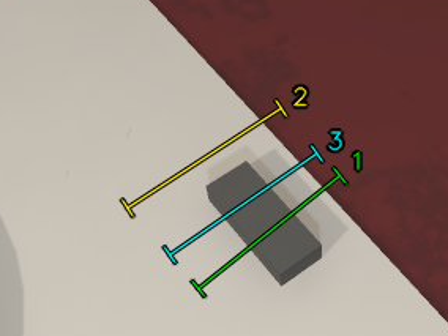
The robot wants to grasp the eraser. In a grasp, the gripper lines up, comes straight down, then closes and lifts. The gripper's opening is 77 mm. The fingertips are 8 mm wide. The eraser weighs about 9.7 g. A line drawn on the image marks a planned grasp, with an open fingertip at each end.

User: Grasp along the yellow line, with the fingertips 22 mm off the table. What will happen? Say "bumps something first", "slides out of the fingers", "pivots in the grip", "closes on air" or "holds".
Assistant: closes on air
